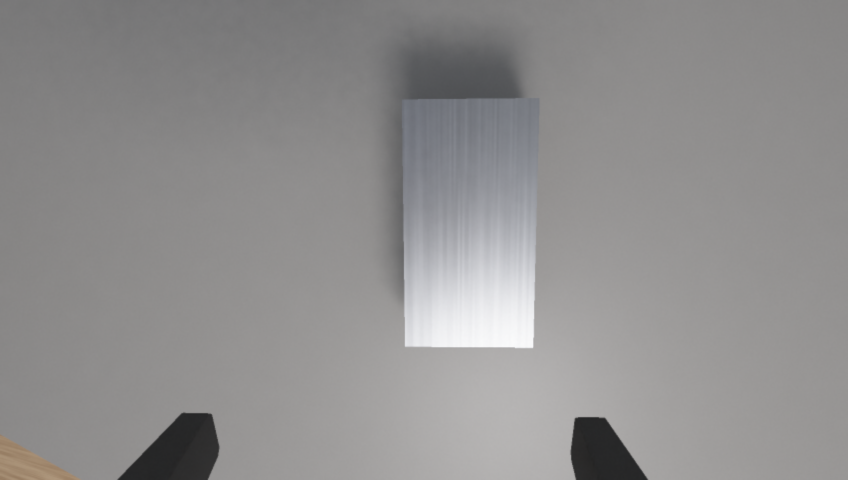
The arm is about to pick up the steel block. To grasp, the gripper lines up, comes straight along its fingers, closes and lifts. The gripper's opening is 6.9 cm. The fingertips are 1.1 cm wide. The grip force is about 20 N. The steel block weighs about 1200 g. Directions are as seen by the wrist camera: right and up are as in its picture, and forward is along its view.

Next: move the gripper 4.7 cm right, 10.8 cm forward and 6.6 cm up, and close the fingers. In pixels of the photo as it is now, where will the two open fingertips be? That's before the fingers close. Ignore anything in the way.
[441, 166] and [619, 165]

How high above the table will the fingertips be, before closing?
1.6 cm

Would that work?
No

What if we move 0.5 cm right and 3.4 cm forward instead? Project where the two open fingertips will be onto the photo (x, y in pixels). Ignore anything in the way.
[286, 385] and [557, 387]

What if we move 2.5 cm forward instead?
[254, 394] and [544, 396]

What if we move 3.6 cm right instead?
[400, 431] and [761, 435]
